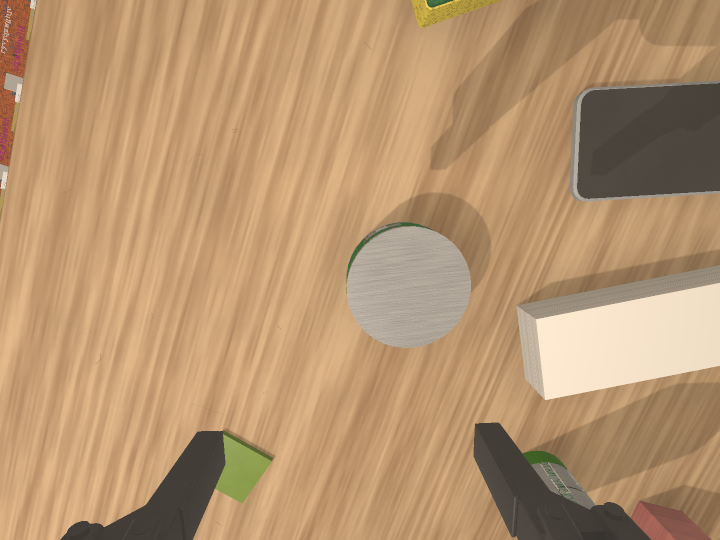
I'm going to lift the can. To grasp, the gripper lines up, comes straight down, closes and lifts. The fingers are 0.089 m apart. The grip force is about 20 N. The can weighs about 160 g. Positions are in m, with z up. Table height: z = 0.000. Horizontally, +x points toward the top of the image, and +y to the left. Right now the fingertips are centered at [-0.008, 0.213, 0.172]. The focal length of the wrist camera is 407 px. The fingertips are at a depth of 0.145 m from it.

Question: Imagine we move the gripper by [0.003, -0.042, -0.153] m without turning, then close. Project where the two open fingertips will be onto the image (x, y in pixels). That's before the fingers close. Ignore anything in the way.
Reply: [343, 309] and [465, 307]

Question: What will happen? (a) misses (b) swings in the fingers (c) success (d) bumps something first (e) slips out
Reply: c

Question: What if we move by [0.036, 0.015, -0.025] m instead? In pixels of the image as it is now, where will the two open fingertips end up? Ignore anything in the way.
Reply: [199, 326] and [424, 321]

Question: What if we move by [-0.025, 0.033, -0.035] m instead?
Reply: [177, 449] and [375, 443]

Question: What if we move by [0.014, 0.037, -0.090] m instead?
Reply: [203, 325] and [362, 321]

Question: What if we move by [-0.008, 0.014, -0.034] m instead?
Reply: [216, 416] and [418, 410]

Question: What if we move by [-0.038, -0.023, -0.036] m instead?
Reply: [302, 470] and [494, 464]

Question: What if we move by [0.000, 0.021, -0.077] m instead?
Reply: [227, 357] and [392, 353]

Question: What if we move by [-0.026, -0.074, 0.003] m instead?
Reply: [432, 510] and [670, 502]
